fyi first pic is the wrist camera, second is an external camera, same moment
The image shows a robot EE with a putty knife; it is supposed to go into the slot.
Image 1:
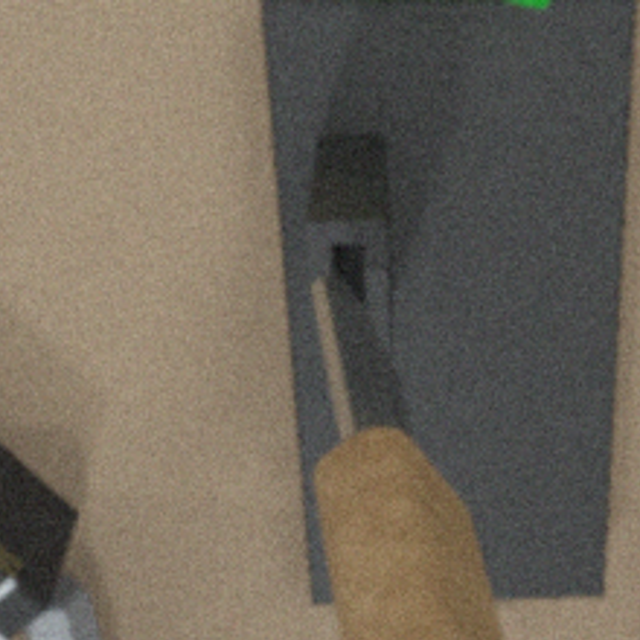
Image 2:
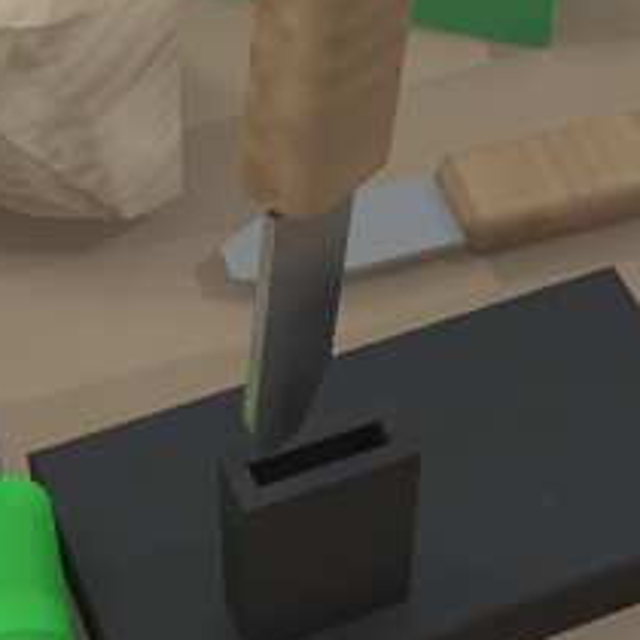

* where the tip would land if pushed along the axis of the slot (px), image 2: (281, 466)
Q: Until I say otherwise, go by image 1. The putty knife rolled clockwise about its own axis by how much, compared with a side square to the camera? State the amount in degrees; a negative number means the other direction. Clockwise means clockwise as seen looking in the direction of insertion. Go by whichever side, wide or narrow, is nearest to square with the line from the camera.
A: -23
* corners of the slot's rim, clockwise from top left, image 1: (332, 245), (362, 244), (369, 379), (340, 379)
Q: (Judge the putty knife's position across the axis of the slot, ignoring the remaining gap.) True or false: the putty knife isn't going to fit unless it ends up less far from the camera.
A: False
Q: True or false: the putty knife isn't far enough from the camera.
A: True
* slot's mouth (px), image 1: (351, 314)
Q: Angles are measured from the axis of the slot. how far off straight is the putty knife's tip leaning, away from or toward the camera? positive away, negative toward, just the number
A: -8°
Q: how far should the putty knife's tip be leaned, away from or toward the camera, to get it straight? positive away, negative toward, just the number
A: +8°
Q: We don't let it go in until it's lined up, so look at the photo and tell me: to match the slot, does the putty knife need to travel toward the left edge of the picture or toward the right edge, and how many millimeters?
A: Toward the right edge, 0.6 mm
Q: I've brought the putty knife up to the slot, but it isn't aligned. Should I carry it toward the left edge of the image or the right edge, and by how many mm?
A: The right edge, 0.6 mm
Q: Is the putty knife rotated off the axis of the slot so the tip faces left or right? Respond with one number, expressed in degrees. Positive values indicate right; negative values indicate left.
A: -8
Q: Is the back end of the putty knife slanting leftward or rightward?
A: It slants rightward.
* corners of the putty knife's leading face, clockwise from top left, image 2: (261, 455), (295, 425), (300, 428), (267, 458)
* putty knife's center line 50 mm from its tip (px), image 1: (417, 606)
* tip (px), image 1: (346, 290)
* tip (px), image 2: (281, 442)
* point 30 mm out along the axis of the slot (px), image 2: (322, 271)
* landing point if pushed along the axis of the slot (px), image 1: (347, 275)
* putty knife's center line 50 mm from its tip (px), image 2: (330, 38)
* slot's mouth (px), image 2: (319, 452)
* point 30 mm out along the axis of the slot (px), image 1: (344, 441)
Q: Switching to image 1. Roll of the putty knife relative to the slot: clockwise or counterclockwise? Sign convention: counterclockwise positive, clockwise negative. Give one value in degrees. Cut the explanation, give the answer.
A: 32
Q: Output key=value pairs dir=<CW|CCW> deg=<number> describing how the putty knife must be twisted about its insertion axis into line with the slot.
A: dir=CW deg=32
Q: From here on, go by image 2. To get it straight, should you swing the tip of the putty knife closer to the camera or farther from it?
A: farther
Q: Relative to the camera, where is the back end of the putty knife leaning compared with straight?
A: Away from the camera
